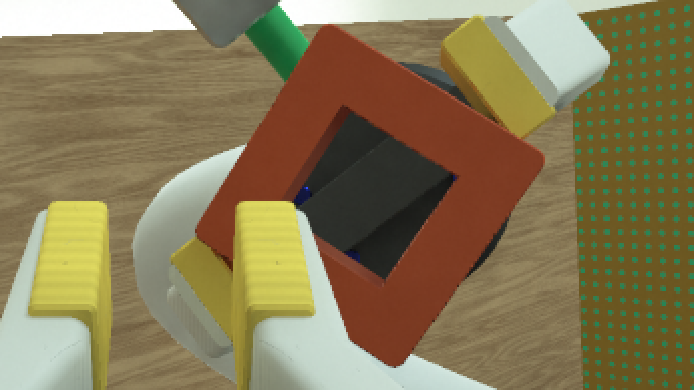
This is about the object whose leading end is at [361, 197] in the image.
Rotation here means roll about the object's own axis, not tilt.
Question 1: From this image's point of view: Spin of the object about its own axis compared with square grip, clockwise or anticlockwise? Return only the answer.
Anticlockwise
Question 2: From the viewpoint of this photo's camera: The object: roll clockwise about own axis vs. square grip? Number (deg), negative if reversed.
-19
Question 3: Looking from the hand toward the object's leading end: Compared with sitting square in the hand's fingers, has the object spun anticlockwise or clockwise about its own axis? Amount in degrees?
19° clockwise
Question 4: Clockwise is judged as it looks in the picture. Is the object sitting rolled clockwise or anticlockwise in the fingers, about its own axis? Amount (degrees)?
19° anticlockwise
